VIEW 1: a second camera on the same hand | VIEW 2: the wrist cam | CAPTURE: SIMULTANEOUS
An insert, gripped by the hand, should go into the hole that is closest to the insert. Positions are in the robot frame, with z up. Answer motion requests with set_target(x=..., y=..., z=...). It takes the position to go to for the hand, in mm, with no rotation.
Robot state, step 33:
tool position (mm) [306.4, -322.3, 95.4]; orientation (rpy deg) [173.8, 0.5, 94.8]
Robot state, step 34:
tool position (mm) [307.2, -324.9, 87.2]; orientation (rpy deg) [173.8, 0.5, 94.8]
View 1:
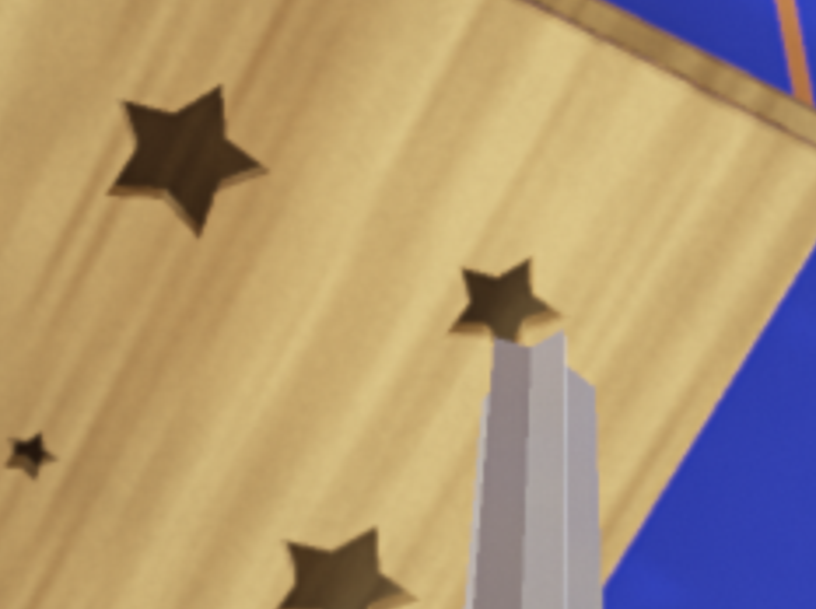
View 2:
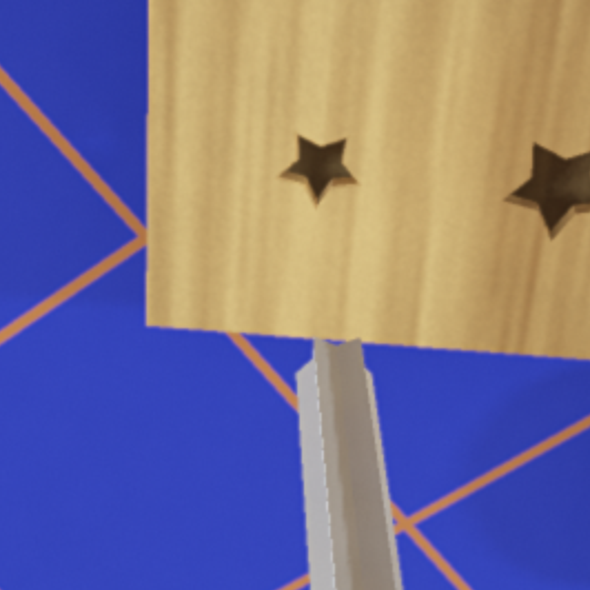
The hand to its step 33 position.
set_target(x=306.4, y=-322.3, z=95.4)

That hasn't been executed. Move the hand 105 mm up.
set_target(x=307.2, y=-324.9, z=192.2)

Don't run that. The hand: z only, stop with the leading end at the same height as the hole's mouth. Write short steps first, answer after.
Now at [307.2, -324.9, 87.2]
Move by [0.0, 0.0, -29.0]
x: 307.2 + 0.0 = 307.2
y: -324.9 + 0.0 = -324.9
z: 87.2 - 29.0 = 58.2
So: set_target(x=307.2, y=-324.9, z=58.2)

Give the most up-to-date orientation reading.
[173.8, 0.5, 94.8]
